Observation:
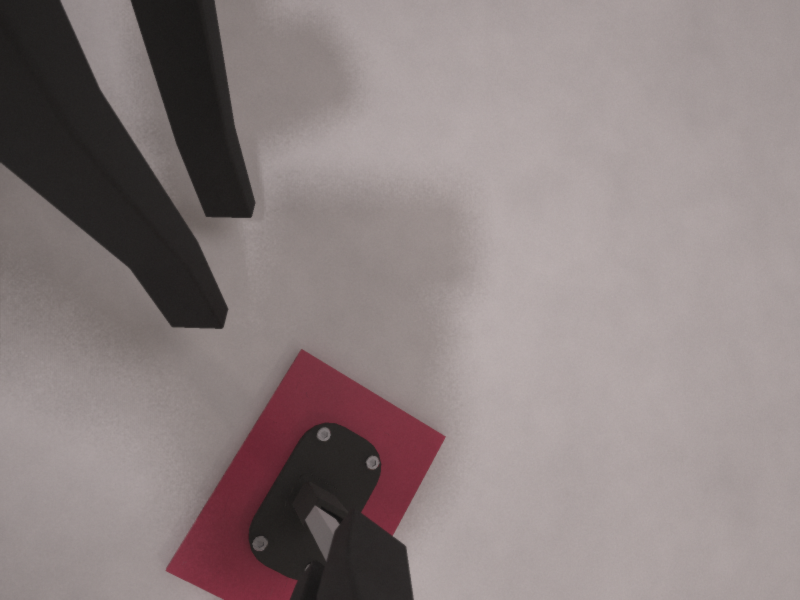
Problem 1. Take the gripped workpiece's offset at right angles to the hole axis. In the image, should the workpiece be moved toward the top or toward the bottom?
Bottom
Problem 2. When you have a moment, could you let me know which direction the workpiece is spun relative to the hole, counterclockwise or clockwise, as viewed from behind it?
Clockwise
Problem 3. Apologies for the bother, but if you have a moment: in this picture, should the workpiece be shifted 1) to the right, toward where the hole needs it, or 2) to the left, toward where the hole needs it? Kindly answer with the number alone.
1
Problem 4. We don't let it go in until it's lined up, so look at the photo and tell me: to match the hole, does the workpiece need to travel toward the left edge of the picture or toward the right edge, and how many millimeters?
Toward the right edge, 2.6 mm
